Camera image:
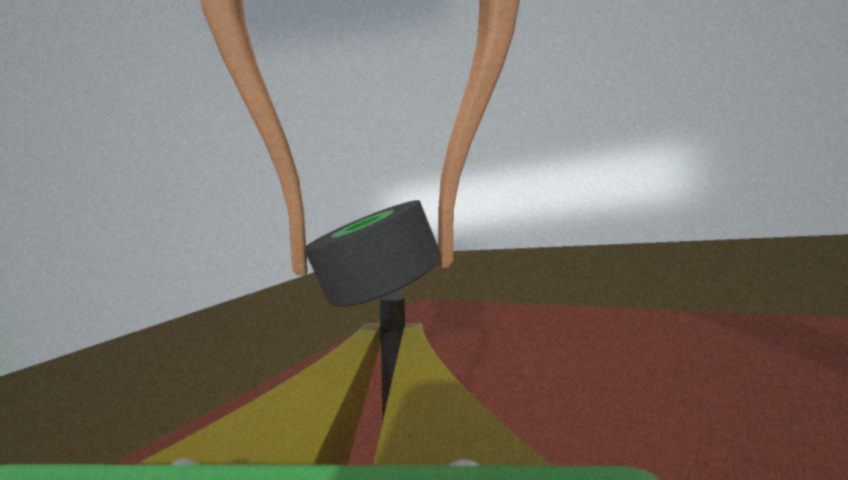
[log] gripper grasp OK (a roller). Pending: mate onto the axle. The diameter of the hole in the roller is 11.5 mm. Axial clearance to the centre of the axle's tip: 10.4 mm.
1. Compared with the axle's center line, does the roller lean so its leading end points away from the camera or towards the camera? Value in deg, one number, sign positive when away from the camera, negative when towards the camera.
1
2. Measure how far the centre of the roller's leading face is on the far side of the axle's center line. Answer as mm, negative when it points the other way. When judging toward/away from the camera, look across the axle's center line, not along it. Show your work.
Leading end at (385, 277), axle at (392, 296)
Gap along the axis ≈ 10.4 mm
Pushed straight on, it lands at (386, 308)
Its miss has a component of 12.1 px towards the camera
Scale that way ≈ 0.95 px/mm
Offset = 12.1 / 0.95 = 12.7 mm
Answer: -12.7
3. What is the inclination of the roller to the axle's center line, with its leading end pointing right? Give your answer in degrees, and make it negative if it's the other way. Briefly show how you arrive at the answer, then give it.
Leading end at (385, 277)
10 mm back along its center line: (373, 248)
If it were straight, that would be at (385, 246)
The difference has a component of 11.7 px left
At about 3.22 px/mm, that's 11.7 / 3.22 = 3.6 mm
Its tail end leans asin(3.6 / 10) = 21° that way, so its leading end points right
Answer: 21
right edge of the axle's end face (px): (405, 296)
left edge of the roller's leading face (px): (329, 300)
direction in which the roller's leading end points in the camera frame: [0.37, 0.91, 0.20]
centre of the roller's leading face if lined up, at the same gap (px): (391, 267)
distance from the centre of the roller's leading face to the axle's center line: 12.9 mm
